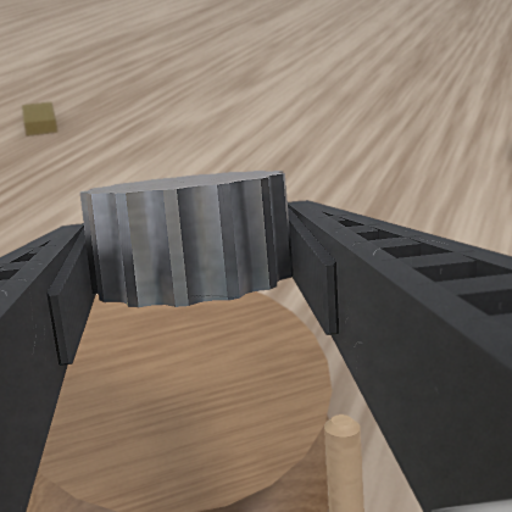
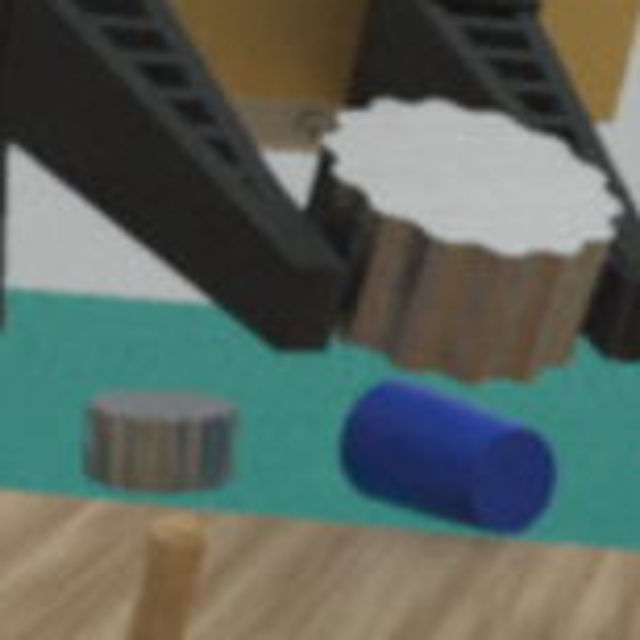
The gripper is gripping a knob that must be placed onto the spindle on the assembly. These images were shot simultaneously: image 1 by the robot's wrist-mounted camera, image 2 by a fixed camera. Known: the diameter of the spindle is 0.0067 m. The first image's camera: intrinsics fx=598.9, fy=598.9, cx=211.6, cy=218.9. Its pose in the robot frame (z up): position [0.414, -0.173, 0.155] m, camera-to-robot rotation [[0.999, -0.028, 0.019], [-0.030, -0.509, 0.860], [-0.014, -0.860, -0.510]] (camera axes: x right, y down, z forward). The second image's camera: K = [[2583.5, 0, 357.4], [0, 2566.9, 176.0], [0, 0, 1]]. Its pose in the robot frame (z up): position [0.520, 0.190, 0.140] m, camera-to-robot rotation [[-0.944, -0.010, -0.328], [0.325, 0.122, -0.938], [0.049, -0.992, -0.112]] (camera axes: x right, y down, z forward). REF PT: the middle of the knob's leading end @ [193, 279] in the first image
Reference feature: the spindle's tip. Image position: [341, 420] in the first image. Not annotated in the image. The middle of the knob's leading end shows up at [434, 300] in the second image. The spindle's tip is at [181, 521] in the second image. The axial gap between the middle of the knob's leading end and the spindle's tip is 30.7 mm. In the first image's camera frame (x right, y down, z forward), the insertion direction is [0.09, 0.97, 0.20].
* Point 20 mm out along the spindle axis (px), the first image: [336, 320]
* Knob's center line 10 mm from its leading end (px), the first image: [187, 222]
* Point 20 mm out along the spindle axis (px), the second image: [214, 375]
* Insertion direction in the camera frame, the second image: [-0.22, 0.90, 0.39]
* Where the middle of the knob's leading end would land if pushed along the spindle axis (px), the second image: [376, 521]
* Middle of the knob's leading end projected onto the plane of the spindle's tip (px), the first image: [209, 436]
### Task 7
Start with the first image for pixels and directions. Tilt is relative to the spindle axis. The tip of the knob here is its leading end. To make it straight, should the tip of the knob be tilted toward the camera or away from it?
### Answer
The tip should be tilted 4° away from the camera.
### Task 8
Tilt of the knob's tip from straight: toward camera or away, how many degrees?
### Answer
Toward, 4°
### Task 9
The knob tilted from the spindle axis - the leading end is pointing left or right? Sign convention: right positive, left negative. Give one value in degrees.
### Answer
0
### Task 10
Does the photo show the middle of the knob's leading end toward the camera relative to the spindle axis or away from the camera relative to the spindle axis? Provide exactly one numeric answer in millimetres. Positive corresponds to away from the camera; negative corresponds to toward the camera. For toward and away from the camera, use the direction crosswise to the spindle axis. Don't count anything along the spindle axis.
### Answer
-3.3
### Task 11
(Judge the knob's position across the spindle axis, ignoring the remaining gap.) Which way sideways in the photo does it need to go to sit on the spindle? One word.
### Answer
right
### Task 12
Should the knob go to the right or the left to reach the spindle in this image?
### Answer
The right
